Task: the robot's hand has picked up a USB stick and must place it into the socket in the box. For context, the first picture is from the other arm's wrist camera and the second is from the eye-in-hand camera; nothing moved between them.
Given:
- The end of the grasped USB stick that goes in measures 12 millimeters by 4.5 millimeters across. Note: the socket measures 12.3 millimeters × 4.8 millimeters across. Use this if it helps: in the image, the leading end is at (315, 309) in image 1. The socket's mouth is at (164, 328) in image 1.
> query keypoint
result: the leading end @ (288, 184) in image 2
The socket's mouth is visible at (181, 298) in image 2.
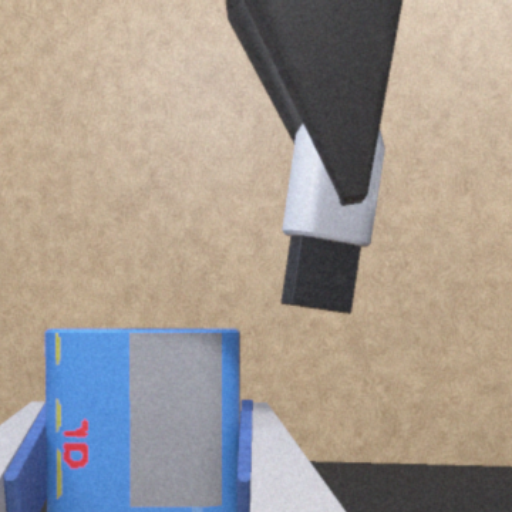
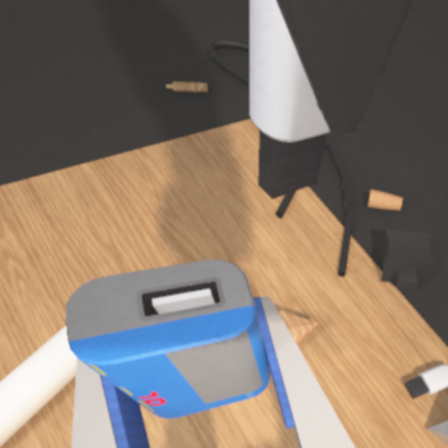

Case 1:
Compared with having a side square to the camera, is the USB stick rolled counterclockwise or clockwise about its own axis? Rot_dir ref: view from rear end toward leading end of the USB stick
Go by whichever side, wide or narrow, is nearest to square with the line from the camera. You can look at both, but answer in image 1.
counterclockwise
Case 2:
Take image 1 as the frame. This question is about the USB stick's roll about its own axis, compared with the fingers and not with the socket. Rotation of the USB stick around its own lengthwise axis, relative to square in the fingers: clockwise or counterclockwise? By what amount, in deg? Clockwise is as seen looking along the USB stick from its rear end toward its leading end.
counterclockwise, 24°
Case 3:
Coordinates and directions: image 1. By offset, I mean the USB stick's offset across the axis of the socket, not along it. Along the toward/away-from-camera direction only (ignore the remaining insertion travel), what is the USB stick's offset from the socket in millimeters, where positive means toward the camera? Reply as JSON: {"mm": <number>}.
{"mm": -20}
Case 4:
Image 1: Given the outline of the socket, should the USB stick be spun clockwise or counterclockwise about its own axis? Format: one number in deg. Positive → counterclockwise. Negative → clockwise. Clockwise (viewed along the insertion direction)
-24
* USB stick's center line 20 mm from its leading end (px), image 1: (332, 195)
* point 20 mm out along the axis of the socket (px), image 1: (164, 198)
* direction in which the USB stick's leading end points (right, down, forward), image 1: [-0.14, 0.99, 0.05]
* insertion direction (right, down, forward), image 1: [0.00, 1.00, 0.05]
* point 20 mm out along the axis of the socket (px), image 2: (126, 197)
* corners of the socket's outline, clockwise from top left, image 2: (141, 293), (215, 280), (220, 302), (144, 317)
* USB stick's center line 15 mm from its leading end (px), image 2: (297, 101)
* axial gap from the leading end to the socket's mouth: 3 mm
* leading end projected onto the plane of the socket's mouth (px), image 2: (289, 197)
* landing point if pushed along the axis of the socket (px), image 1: (315, 326)
